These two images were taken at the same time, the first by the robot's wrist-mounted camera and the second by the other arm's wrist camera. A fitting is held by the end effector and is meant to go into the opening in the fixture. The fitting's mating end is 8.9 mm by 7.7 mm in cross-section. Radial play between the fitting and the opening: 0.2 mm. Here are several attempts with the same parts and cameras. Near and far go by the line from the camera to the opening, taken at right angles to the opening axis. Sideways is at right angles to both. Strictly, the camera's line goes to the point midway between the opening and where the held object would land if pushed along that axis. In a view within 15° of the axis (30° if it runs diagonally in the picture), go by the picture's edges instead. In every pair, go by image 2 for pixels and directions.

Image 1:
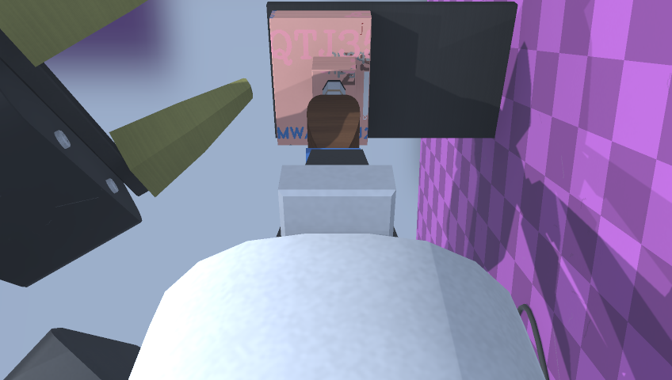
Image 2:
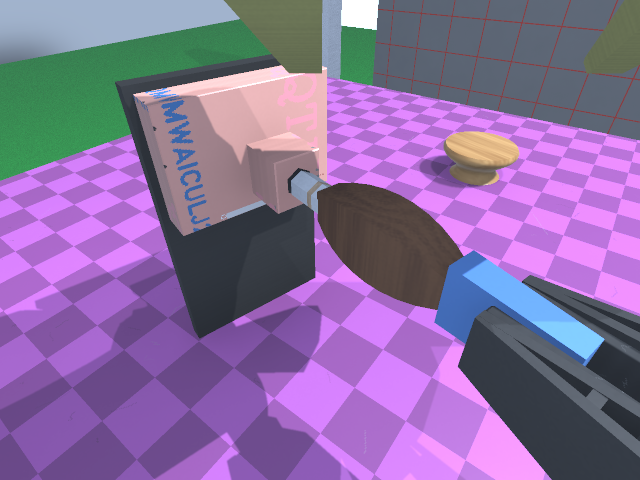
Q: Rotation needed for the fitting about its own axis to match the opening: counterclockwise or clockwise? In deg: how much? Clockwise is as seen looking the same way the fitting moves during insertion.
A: 0.0 degrees
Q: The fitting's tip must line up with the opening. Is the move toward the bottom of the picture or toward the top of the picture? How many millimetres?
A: 0 mm
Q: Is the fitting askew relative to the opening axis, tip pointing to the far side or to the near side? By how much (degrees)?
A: 0.0 degrees
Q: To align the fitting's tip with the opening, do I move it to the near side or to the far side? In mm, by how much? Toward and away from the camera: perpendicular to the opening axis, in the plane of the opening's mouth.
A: 0 mm
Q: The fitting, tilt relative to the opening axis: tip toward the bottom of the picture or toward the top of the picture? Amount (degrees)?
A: 0.0 degrees

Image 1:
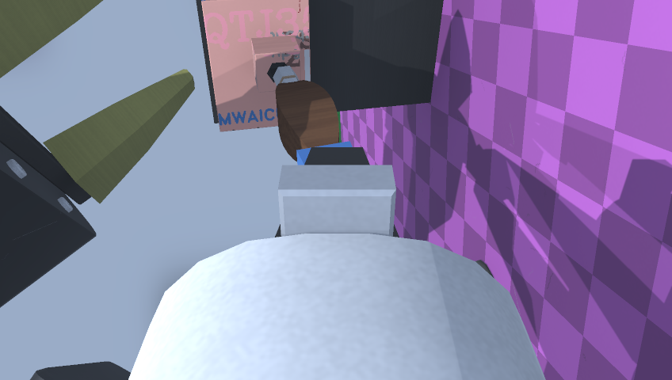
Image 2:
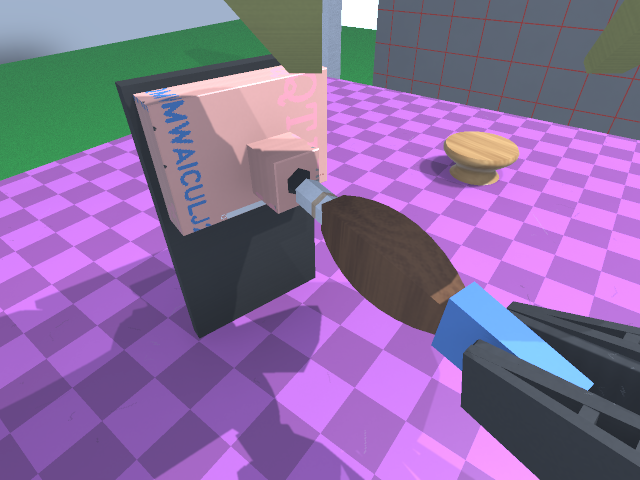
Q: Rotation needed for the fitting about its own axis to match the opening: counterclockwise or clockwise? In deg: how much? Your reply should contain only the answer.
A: 1.1 degrees clockwise
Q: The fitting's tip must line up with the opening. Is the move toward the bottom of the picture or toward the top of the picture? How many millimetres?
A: 1 mm up
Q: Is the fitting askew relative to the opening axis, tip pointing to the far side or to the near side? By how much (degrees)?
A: 2.5 degrees to the near side
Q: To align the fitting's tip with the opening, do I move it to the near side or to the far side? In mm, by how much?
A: 1 mm to the near side
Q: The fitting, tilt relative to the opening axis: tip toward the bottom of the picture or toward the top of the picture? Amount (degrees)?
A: 4.1 degrees up

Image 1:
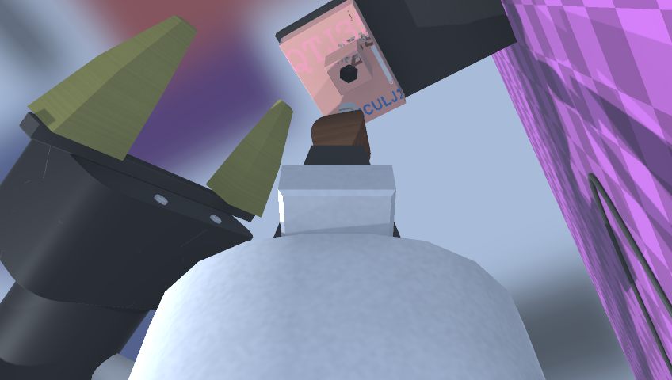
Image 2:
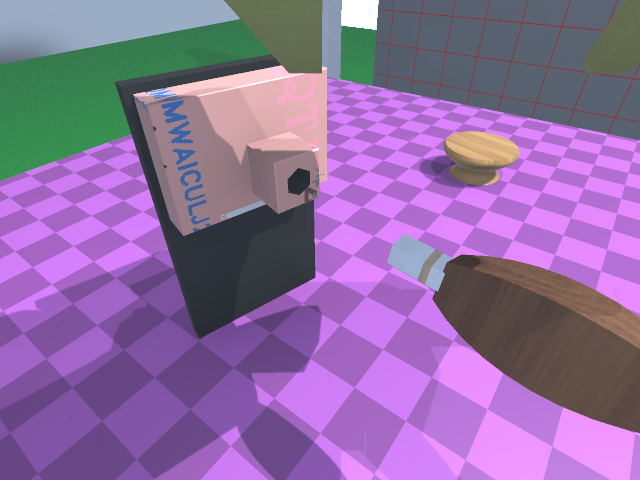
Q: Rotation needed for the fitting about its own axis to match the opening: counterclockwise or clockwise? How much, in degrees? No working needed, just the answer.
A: 17.2 degrees counterclockwise
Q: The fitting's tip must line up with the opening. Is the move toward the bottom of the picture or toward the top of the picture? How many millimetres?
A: 0 mm
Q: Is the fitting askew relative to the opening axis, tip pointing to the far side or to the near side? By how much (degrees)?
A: 6.3 degrees to the near side
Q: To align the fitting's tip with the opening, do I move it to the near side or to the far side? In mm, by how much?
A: 0 mm
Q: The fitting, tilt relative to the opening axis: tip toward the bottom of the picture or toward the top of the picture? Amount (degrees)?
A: 5.8 degrees down

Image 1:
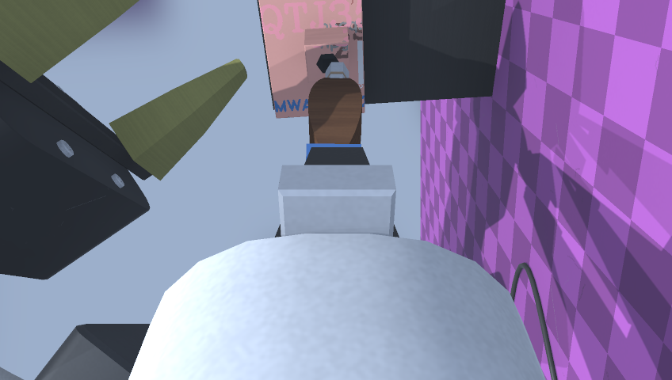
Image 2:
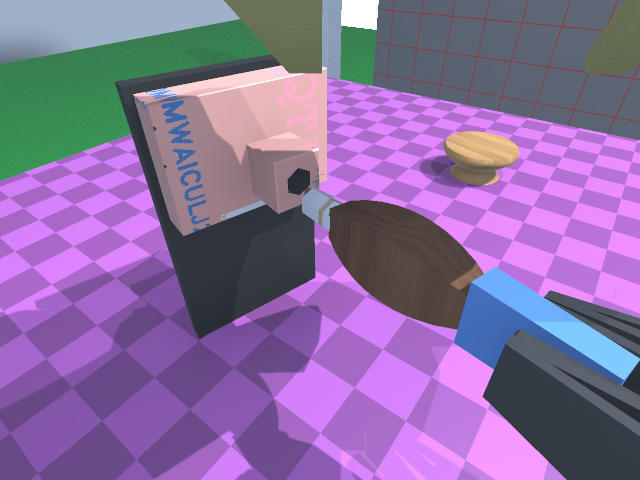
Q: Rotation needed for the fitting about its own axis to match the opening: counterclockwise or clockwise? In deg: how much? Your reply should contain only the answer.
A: 3.3 degrees counterclockwise
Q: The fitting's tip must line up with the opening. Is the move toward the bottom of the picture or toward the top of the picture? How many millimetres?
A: 3 mm up
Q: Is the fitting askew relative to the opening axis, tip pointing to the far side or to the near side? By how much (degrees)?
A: 1.9 degrees to the far side
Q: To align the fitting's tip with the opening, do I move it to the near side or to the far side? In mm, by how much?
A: 2 mm to the near side
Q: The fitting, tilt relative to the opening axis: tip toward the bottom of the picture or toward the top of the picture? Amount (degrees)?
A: 1.9 degrees down

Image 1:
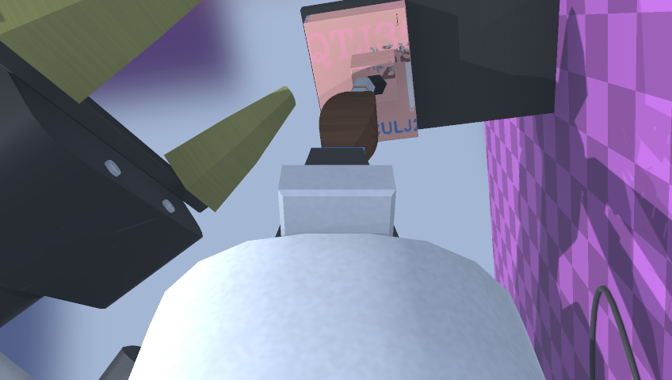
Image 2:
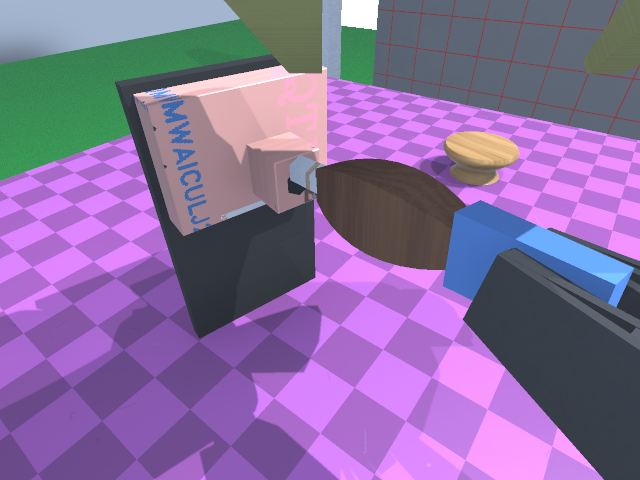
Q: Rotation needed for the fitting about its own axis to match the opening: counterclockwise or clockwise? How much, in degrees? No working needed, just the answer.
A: 3.7 degrees counterclockwise
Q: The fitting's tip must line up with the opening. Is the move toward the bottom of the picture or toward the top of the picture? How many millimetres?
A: 3 mm down
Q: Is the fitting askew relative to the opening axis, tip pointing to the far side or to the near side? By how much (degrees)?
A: 4.7 degrees to the far side
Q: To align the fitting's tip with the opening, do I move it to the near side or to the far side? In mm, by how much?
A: 3 mm to the far side
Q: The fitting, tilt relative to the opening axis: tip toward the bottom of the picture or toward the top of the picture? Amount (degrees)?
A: 4.8 degrees down

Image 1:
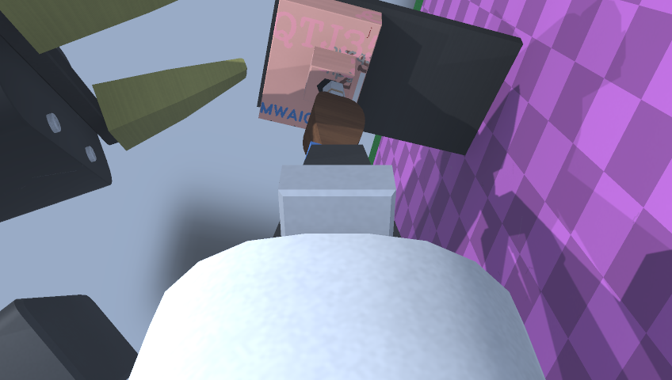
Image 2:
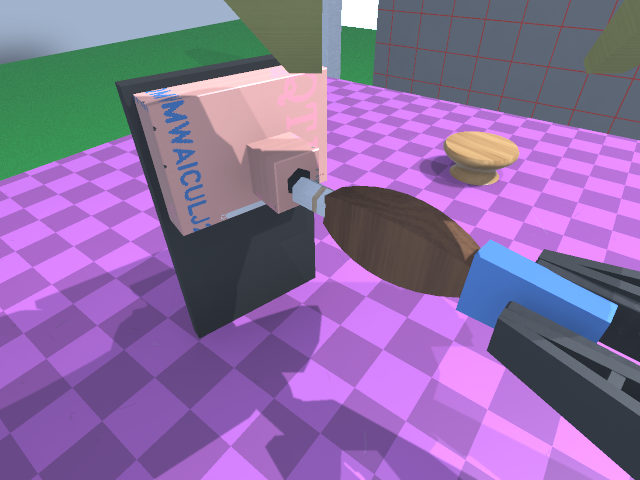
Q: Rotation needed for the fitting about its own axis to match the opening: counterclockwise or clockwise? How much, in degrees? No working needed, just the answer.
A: 3.7 degrees counterclockwise
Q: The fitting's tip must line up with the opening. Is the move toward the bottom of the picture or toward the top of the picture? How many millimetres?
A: 2 mm up
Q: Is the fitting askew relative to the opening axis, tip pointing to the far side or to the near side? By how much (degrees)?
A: 7.3 degrees to the near side
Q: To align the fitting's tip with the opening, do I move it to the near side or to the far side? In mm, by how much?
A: 2 mm to the near side
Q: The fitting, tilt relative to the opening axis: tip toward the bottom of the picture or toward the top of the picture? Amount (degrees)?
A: 6.6 degrees down
